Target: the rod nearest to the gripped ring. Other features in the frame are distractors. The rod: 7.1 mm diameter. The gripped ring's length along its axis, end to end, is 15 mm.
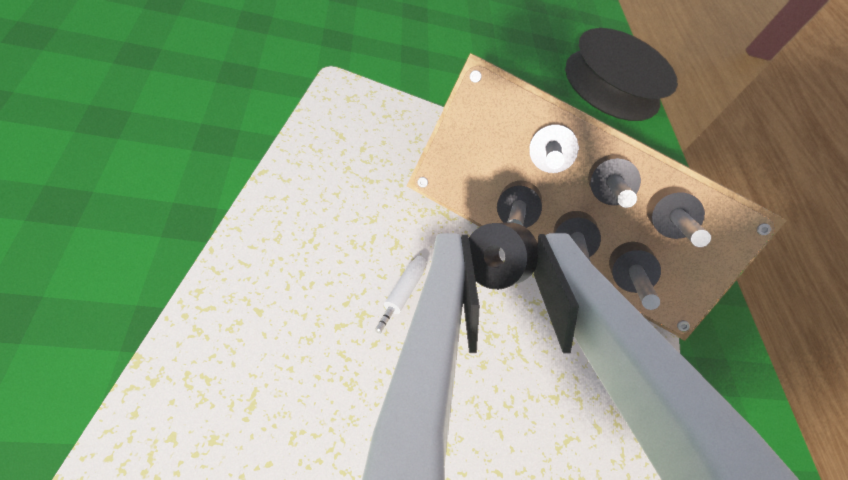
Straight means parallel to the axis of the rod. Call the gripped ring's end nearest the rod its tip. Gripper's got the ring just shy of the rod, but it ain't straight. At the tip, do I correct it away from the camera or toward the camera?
Toward
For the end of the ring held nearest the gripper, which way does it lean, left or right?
left
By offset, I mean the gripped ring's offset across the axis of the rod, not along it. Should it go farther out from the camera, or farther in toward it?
Farther out from the camera, 0.7 mm.
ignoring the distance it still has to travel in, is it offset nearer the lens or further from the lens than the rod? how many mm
nearer the lens, 0.7 mm
